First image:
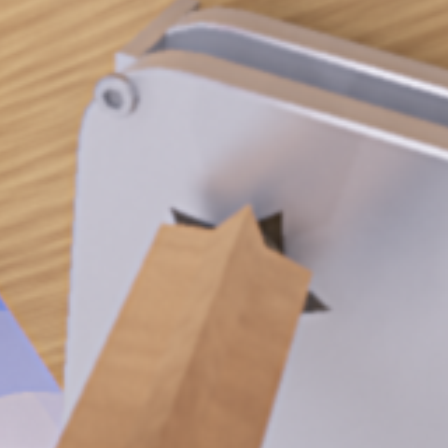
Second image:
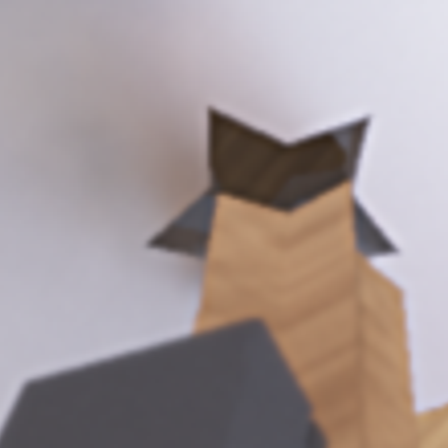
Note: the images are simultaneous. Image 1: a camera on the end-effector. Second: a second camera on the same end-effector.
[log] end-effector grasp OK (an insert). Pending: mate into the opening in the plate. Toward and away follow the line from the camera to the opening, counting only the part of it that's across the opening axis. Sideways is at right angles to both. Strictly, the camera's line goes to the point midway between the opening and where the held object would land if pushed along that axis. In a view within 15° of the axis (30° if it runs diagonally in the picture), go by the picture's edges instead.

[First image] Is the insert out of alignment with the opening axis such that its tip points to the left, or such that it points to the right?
Left
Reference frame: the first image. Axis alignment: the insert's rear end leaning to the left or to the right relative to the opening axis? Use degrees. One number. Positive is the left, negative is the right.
-8
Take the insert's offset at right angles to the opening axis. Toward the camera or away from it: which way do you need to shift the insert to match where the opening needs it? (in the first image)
Away
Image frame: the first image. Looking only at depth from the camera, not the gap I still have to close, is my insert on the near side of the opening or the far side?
It's on the near side.
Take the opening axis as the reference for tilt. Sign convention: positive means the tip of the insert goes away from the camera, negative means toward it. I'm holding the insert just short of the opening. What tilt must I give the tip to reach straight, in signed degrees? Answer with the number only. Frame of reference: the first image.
3
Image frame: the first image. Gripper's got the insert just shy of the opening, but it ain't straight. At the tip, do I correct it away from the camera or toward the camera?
Away
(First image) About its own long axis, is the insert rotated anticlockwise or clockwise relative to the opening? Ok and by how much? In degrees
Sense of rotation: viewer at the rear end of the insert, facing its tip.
Anticlockwise, 12 degrees
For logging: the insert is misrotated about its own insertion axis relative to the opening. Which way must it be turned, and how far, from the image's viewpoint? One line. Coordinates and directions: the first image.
clockwise 12 degrees
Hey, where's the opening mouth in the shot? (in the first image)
[237, 279]
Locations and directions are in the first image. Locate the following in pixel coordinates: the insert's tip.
[233, 260]
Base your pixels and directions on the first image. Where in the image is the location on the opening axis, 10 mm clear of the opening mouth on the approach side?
[212, 319]
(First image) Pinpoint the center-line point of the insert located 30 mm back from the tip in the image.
[171, 424]
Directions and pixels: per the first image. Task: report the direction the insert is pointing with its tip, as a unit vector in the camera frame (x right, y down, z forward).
[0.21, -0.66, 0.73]
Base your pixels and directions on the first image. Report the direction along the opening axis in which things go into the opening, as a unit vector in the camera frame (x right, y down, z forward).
[0.31, -0.55, 0.77]
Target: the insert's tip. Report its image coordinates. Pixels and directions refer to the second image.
[296, 266]
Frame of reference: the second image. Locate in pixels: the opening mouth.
[279, 211]
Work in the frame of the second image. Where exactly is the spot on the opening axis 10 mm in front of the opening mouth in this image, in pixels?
[291, 257]
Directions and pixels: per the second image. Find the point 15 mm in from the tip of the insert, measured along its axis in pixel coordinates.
[293, 333]
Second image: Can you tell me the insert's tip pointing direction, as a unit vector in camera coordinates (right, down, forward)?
[-0.11, -0.33, 0.94]
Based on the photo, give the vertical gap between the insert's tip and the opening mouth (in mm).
3 mm
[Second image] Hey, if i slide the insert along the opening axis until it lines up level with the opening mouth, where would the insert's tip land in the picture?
[293, 253]
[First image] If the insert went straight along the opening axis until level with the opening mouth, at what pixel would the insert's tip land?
[240, 249]
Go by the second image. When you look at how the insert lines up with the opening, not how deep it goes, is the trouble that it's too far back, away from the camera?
Yes
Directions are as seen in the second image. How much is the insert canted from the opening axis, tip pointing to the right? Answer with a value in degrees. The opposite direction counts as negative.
+7
